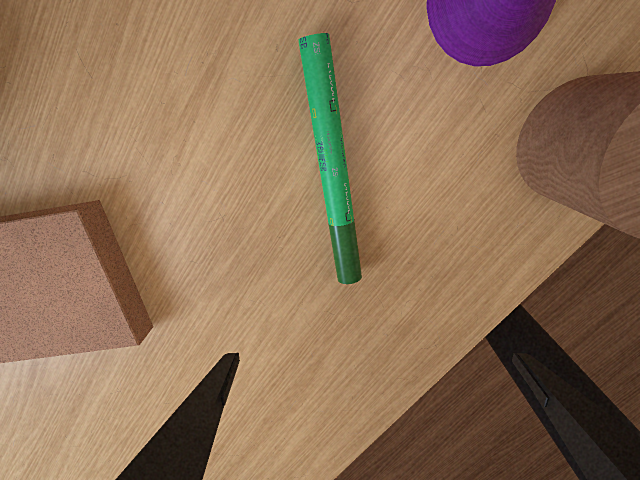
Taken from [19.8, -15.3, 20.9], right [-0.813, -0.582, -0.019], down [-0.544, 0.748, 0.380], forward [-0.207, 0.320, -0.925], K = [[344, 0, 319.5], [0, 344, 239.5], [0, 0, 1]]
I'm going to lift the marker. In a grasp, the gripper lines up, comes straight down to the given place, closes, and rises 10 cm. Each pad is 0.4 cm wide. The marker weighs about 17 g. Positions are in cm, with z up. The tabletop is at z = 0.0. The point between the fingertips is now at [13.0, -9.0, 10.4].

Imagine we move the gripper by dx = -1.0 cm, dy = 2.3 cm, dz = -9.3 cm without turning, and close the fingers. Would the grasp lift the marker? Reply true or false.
false
